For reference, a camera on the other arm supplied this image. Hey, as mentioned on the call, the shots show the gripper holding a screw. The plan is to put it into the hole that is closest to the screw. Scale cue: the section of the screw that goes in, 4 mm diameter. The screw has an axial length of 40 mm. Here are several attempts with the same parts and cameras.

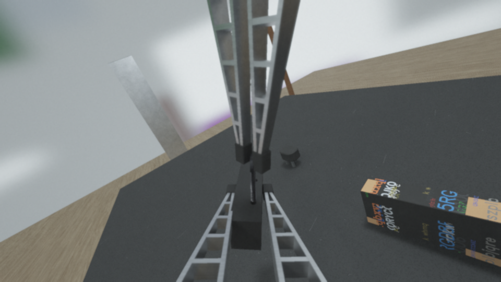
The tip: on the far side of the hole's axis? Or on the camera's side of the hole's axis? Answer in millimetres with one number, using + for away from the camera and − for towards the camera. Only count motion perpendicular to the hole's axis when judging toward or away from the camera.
0
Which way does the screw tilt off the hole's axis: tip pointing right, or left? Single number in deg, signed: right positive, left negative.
0
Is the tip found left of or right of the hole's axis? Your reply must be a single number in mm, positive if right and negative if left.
0
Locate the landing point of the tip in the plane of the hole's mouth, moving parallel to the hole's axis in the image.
(253, 202)
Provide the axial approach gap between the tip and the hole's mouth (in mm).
2 mm

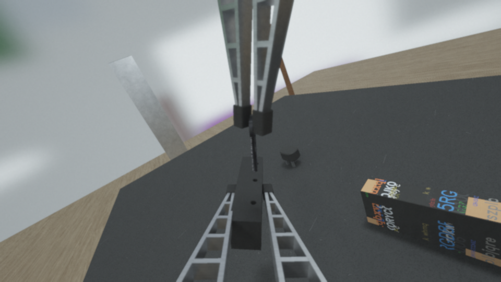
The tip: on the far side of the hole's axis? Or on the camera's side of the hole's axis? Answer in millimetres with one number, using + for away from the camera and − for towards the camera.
0
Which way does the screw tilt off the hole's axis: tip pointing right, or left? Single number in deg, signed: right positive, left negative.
2
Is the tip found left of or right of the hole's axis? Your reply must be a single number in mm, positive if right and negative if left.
2
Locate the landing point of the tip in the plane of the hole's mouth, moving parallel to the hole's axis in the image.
(255, 202)
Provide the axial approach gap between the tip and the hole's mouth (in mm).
30 mm

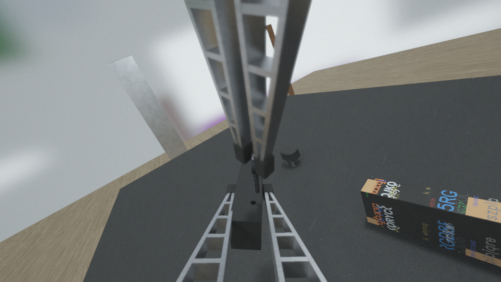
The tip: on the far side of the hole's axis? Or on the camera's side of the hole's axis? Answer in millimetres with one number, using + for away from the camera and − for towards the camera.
0
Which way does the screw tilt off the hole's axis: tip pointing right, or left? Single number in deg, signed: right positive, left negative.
3
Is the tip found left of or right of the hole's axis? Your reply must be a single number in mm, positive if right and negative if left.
3
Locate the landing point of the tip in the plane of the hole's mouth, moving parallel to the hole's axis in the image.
(257, 202)
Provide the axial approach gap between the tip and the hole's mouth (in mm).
11 mm

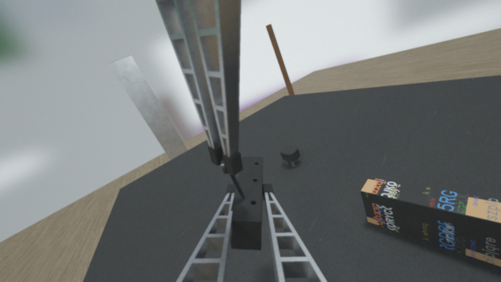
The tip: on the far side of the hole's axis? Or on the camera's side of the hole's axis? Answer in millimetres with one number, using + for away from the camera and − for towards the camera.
5
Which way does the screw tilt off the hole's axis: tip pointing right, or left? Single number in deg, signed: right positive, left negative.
18
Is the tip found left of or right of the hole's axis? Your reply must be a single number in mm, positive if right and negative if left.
-8
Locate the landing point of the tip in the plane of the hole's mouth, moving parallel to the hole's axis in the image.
(242, 198)
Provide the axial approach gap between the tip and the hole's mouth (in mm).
1 mm

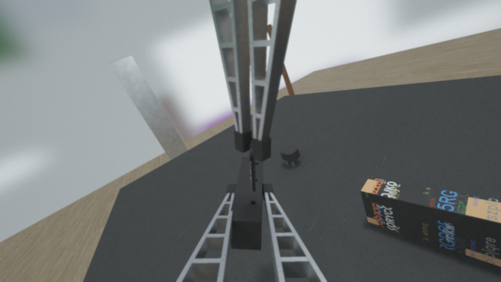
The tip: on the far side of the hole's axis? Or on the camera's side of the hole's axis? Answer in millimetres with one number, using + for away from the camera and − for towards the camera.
0
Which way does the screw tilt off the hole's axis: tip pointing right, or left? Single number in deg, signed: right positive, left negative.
0
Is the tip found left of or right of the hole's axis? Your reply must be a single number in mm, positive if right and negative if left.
0
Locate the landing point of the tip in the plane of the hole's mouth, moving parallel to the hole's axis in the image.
(253, 202)
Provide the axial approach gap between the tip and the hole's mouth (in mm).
12 mm

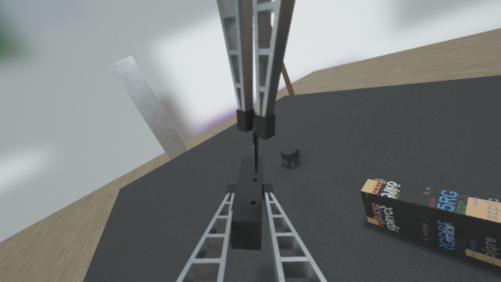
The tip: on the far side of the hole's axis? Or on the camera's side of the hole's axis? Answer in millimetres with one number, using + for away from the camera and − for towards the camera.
2
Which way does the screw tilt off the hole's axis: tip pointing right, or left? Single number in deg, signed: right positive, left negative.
0
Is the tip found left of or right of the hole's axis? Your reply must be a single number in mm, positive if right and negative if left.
2
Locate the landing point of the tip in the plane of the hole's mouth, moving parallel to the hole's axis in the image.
(256, 200)
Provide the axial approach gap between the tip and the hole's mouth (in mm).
26 mm

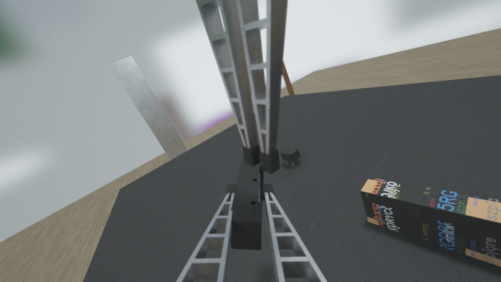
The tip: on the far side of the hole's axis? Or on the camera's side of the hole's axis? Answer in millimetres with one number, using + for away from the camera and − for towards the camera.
1
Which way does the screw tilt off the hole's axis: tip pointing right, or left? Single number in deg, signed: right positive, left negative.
-1
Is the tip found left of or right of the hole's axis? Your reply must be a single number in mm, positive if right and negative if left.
6
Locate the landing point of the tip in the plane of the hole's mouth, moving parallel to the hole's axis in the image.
(260, 201)
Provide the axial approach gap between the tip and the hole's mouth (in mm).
0 mm

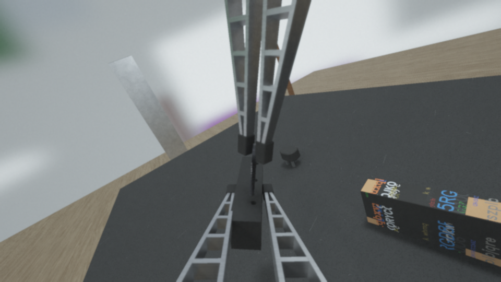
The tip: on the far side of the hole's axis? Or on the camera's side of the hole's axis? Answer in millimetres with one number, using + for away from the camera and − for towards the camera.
0
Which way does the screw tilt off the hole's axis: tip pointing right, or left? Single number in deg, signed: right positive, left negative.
-4
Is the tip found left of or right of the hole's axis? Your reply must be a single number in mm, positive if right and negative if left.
-1
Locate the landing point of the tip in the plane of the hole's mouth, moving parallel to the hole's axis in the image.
(252, 202)
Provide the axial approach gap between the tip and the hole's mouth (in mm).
7 mm
